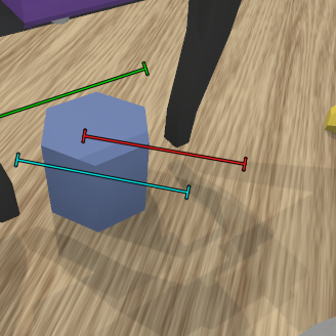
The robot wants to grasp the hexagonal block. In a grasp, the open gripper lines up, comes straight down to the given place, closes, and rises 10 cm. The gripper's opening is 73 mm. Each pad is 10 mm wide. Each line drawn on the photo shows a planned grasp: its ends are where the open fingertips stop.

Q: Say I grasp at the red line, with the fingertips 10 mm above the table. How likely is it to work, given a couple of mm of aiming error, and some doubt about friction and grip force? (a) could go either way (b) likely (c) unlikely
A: c
